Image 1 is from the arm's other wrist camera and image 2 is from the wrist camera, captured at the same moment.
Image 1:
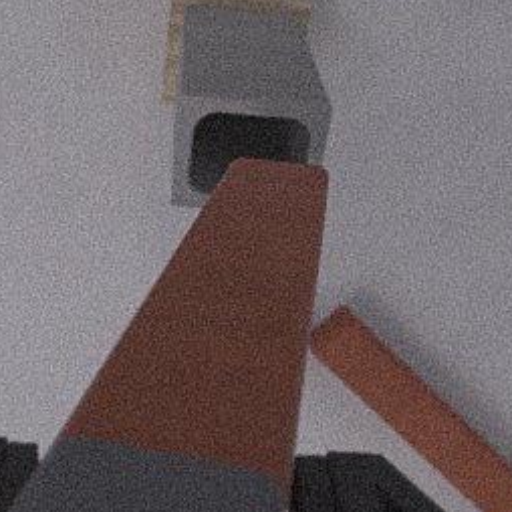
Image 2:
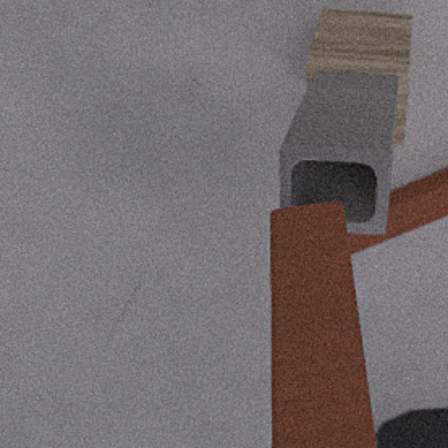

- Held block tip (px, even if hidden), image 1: (277, 195)
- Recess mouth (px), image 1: (249, 159)
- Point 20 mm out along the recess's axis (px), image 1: (258, 226)
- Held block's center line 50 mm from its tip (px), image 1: (224, 345)
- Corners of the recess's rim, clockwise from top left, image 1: (196, 111), (314, 122), (299, 204), (186, 194)
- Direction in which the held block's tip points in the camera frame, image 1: [0.24, -0.22, 0.95]
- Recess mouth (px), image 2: (333, 193)
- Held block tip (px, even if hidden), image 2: (308, 220)
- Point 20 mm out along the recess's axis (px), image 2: (318, 249)
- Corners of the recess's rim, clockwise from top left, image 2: (290, 160), (377, 165), (374, 225), (290, 220)
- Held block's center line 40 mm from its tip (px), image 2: (322, 418)
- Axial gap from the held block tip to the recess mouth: 10.9 mm
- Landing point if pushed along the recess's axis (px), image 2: (317, 192)
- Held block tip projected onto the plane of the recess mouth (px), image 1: (270, 161)
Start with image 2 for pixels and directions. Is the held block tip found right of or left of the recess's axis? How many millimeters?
Left, 3.3 mm
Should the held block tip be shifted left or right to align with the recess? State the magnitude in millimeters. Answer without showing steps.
Right, 3.3 mm
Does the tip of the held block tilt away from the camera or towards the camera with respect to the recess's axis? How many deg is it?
Towards, 10 degrees
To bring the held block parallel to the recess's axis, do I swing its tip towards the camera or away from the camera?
Away
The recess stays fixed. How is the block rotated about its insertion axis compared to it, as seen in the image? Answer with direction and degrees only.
counterclockwise 4 degrees
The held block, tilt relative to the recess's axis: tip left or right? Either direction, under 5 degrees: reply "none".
Left
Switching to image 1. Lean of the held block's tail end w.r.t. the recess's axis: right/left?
Left
